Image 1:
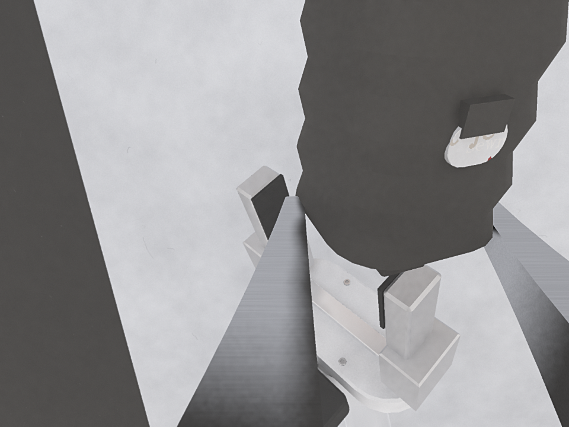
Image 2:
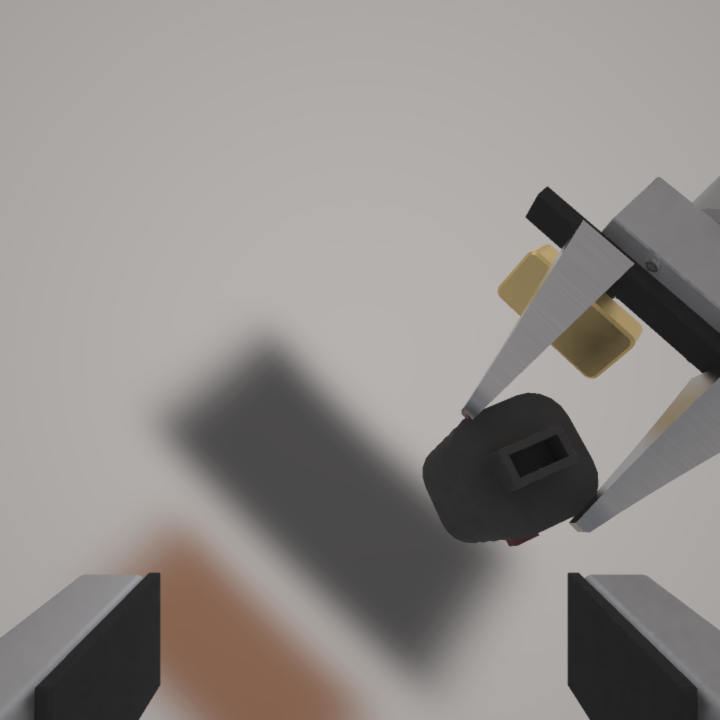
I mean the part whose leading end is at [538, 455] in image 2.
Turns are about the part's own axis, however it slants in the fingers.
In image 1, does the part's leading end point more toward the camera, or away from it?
away
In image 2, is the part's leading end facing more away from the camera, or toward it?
toward
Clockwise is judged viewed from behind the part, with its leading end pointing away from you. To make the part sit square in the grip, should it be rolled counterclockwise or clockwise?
clockwise
